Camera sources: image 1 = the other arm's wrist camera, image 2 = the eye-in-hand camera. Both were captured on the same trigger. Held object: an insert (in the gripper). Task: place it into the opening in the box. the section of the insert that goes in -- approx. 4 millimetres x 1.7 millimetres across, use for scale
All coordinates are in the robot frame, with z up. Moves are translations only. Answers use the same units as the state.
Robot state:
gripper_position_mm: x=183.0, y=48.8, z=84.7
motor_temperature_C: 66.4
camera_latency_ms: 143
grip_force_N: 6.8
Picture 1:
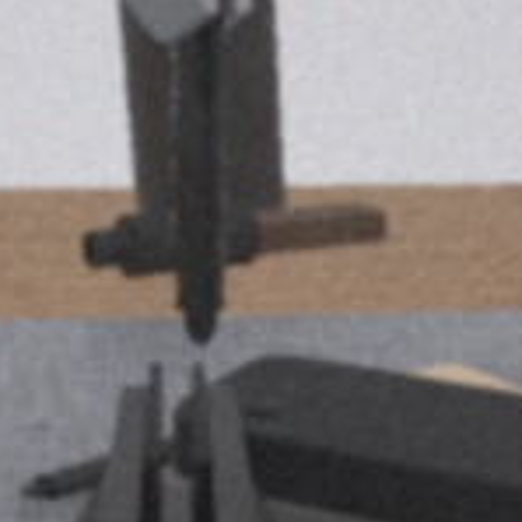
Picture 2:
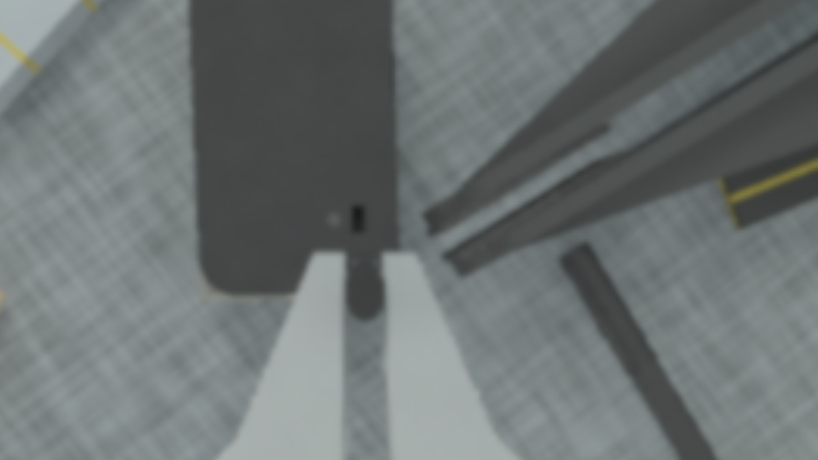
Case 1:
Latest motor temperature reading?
66.4 C

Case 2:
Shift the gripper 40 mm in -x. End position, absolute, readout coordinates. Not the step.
x=143.0, y=48.8, z=84.7
